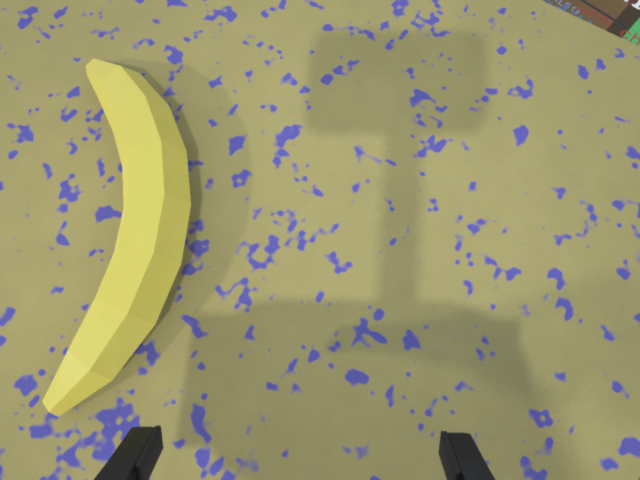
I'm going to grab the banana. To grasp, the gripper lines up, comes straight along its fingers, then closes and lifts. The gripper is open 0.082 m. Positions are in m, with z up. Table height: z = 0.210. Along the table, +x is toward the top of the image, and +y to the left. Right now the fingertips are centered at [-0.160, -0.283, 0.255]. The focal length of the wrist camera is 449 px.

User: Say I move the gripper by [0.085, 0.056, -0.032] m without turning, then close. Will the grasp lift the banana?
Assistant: Yes.

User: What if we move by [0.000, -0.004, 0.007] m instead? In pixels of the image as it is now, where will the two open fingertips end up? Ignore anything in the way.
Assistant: [170, 439] and [460, 444]

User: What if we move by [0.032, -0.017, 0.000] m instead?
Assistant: [227, 326] and [485, 331]

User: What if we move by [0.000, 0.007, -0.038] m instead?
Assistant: [178, 424] and [394, 428]
